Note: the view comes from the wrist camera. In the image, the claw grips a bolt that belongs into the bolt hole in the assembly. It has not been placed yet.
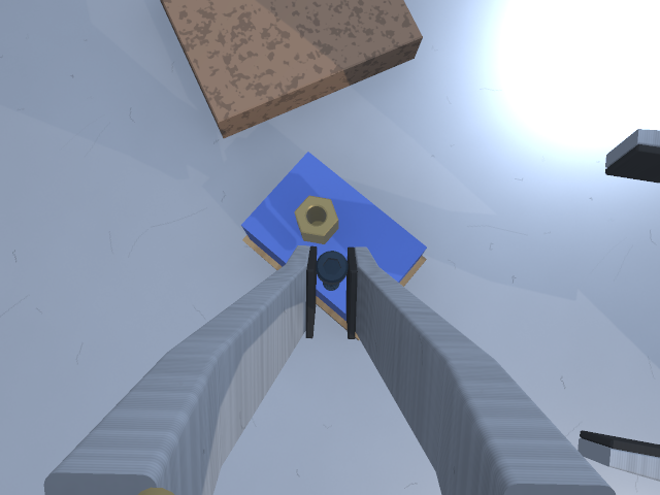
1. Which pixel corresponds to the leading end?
(331, 282)

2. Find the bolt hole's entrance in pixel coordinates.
(316, 215)

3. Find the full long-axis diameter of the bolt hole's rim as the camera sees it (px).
20 px

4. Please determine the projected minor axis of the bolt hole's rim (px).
19 px

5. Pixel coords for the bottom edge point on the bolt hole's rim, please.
(316, 225)

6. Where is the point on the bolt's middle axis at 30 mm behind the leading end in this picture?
(331, 269)

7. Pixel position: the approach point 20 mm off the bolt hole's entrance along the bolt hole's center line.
(314, 198)

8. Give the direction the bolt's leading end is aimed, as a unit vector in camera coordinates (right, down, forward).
[0.00, 0.19, 0.98]

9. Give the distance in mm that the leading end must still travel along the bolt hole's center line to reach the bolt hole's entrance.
3.5 mm

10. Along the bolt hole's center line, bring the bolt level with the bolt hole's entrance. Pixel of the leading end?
(331, 284)

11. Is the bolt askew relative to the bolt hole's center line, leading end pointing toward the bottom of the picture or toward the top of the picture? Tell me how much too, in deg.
up, 1.6°

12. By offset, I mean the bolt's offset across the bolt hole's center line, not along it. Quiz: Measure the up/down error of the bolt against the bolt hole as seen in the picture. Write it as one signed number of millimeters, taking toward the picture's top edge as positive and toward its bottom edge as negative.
-25.0 mm
